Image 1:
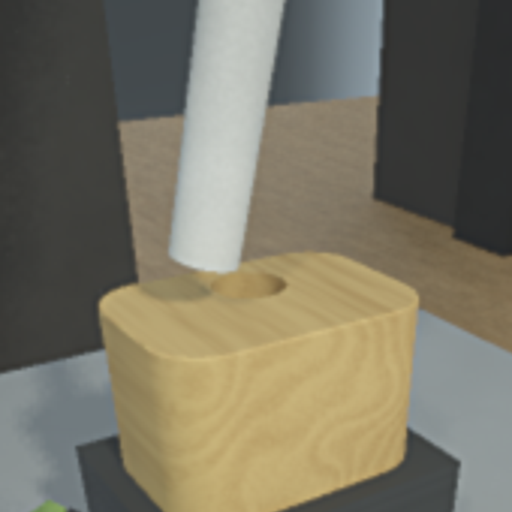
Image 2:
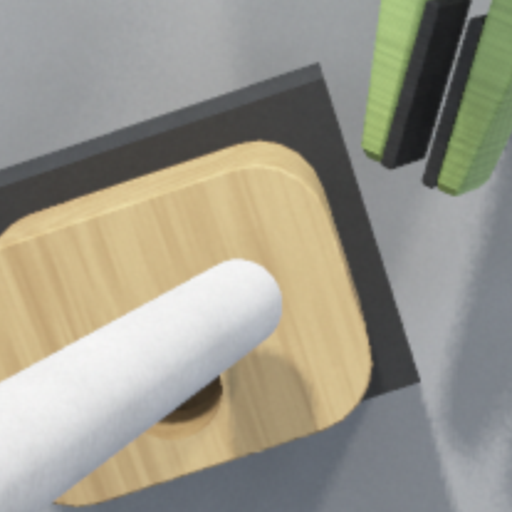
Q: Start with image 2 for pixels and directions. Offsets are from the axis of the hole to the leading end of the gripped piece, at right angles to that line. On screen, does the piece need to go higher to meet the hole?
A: No
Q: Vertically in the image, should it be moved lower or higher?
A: Lower
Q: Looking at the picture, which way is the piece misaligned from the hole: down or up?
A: Up
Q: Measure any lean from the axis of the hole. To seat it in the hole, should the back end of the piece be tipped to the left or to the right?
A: right
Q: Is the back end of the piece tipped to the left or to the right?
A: left
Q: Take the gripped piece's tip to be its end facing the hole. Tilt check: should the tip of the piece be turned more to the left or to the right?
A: left
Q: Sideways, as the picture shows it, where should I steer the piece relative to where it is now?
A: Further left
